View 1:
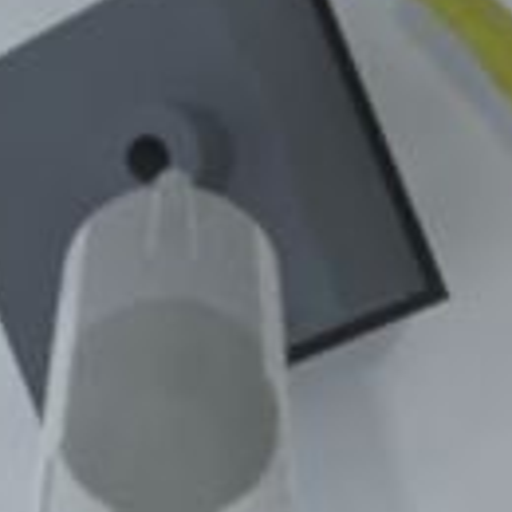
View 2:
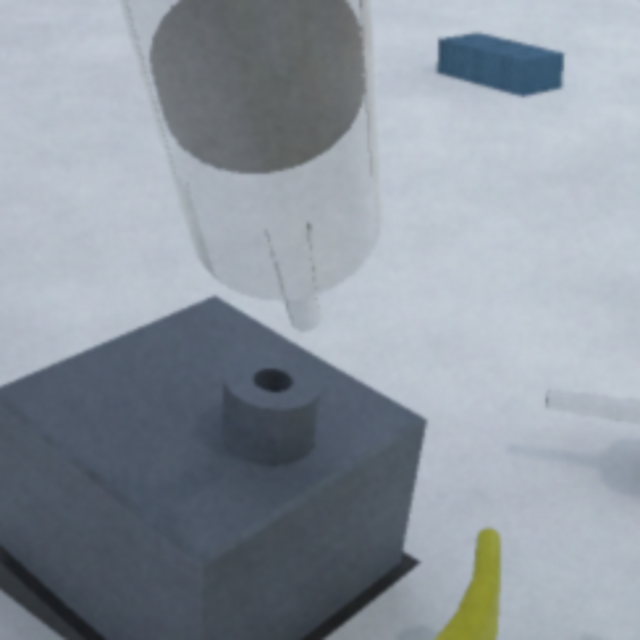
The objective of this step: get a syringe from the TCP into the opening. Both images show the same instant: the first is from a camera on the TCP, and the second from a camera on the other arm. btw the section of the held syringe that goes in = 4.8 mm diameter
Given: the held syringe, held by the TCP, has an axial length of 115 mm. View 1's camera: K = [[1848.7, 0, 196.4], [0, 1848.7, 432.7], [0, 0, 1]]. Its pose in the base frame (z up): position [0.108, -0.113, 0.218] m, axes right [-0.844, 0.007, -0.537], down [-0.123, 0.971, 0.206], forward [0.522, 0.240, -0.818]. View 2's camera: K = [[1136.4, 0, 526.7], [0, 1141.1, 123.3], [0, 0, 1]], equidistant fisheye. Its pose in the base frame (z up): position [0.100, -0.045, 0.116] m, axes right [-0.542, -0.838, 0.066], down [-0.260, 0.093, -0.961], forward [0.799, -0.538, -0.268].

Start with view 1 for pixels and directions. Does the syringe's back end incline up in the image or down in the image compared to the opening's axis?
down
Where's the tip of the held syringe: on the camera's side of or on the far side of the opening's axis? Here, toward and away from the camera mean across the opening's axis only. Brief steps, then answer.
View 1: tip at (173, 185), opening at (147, 158)
View 2: tip at (305, 317), opening at (273, 380)
Let g be the gap along the axis, d the offset away from view 1's camera, and s the offset downward in view 1
s ≈ 3.1 mm
In view 1 it looks -2.5 mm out along the axis: 0.44 g + 0.9 d - 0.01 s = -2.5
In view 2 it looks 7.9 mm out along the axis: 0.82 g + 0.49 d - 0.29 s = 7.9
Solving: g = 17.5 mm, d = -11.3 mm
Answer: camera's side
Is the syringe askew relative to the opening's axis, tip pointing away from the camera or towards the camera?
away
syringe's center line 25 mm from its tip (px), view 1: (170, 297)
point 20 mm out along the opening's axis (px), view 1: (63, 163)
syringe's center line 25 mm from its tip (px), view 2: (282, 199)
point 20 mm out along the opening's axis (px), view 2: (287, 250)
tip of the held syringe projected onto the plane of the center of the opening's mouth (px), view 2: (291, 433)
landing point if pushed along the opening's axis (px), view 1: (239, 180)
